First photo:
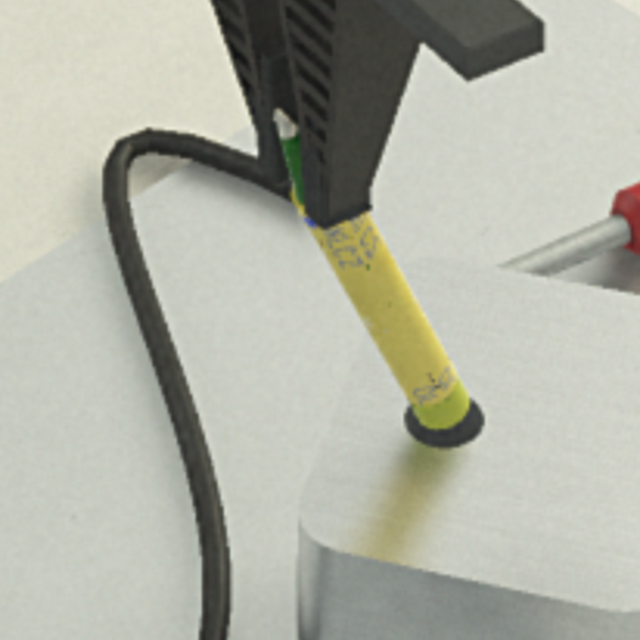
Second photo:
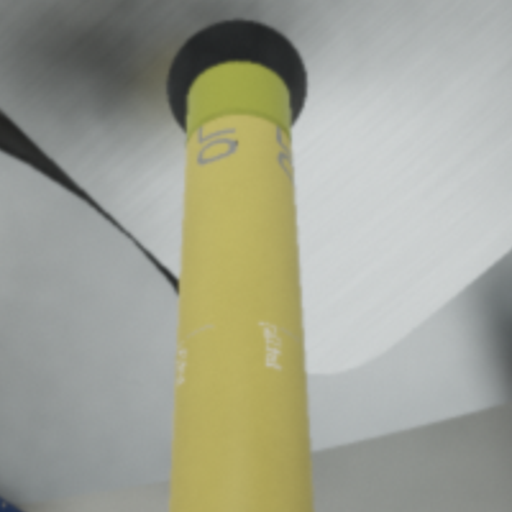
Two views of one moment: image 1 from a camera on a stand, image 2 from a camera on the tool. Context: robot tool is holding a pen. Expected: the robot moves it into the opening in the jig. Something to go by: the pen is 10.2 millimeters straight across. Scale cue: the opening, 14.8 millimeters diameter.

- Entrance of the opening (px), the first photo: (444, 419)
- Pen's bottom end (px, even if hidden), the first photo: (444, 408)
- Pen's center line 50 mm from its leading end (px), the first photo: (355, 250)
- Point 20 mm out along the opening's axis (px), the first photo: (447, 341)
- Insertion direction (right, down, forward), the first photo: [0.04, 0.67, 0.74]
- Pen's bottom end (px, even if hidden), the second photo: (238, 95)
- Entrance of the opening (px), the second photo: (237, 88)
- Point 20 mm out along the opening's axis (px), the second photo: (252, 160)
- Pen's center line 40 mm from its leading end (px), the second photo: (241, 439)
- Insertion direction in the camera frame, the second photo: [-0.05, -0.24, 0.97]
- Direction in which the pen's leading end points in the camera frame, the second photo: [0.01, -0.57, 0.82]
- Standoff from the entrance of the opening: 0.0027 m
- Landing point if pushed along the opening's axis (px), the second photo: (236, 87)
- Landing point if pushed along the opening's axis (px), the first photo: (444, 419)
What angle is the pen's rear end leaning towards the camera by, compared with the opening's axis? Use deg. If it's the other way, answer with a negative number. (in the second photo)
-20
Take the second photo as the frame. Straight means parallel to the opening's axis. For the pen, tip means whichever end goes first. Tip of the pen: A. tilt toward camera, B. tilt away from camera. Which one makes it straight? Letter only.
B
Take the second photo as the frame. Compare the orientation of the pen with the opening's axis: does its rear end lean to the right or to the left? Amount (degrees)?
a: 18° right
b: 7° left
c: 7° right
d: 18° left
b
